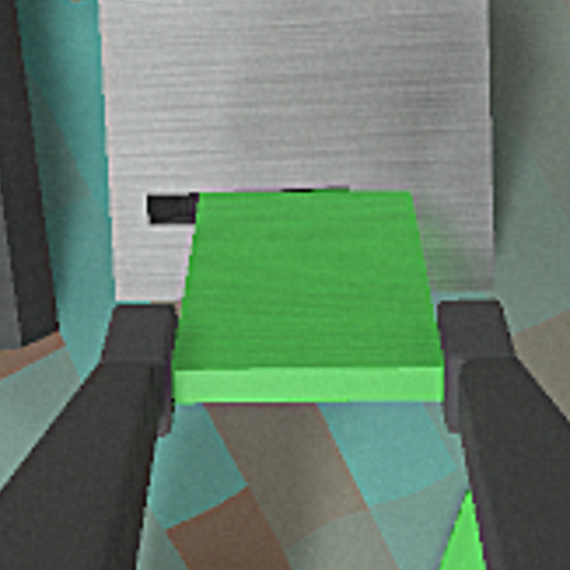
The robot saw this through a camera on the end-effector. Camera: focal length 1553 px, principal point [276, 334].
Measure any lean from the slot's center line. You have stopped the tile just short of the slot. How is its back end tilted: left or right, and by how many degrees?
Right, 7°
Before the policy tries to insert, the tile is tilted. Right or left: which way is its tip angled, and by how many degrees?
Left, 7 degrees
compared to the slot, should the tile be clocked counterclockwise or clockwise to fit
counterclockwise
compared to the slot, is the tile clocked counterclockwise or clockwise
clockwise
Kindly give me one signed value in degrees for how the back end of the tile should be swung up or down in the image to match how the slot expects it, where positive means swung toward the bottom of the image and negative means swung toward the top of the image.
-17°
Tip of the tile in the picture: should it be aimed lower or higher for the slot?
lower
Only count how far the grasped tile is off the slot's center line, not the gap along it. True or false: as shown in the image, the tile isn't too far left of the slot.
True
